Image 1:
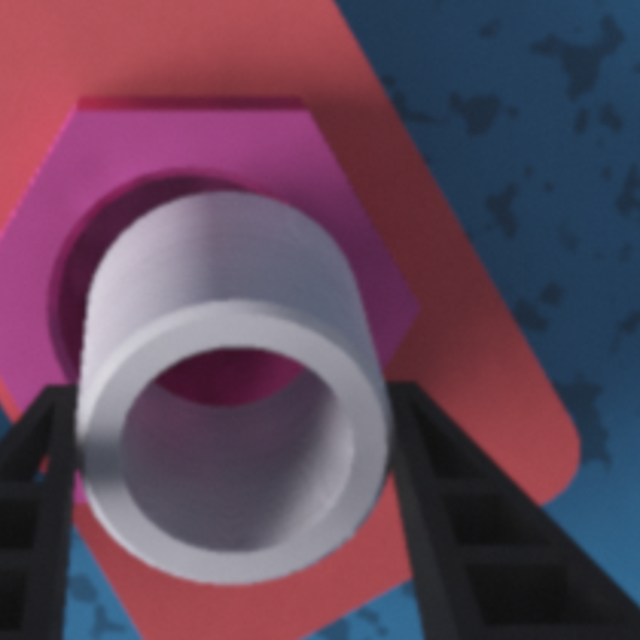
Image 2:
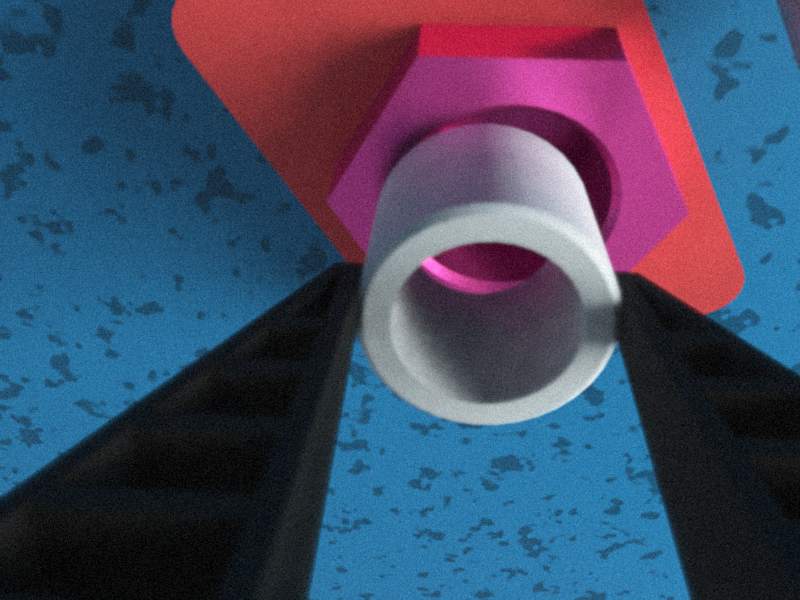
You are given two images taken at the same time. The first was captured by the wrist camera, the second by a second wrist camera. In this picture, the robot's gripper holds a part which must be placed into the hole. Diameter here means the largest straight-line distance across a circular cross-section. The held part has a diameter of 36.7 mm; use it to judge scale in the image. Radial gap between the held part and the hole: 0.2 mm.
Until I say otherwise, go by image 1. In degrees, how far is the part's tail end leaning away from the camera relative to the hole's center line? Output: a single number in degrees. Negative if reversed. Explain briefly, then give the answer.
If it were straight, the part would be seen about 18° from end-on
It's seen about 28° from end-on
Its tail end leans 28 - 18 = 10° away from the camera, so its leading end points towards the camera
Final answer: +10
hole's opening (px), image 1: [190, 308]
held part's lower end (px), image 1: [224, 318]
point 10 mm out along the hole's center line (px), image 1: [191, 332]
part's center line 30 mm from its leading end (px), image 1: [235, 443]
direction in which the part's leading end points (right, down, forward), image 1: [-0.02, -0.25, 0.97]
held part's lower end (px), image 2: [481, 227]
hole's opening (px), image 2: [506, 207]
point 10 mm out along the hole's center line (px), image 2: [508, 241]
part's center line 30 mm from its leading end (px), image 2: [486, 321]
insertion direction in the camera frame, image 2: [0.06, -0.66, 0.75]
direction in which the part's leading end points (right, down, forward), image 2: [0.06, -0.52, 0.85]
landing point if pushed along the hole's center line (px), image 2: [480, 208]
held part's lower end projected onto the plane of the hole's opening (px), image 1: [222, 305]
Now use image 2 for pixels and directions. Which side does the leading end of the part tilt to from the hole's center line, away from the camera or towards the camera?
away
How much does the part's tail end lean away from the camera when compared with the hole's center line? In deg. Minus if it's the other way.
-10
